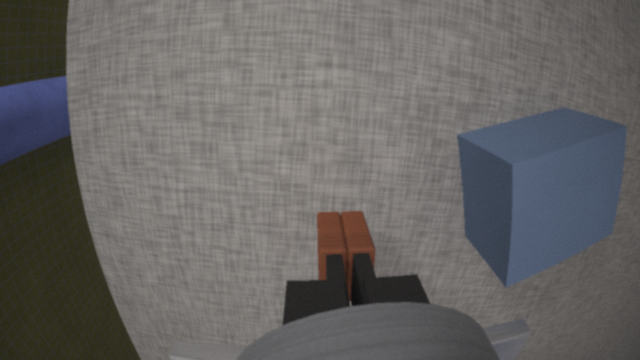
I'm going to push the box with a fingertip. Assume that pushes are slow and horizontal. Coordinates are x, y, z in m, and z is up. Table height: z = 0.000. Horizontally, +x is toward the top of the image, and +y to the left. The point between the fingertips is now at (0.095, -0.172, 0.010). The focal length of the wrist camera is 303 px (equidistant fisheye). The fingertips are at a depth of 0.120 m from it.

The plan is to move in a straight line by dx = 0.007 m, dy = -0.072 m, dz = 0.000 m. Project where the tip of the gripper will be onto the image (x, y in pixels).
(498, 214)

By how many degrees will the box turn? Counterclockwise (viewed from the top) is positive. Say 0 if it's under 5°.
9
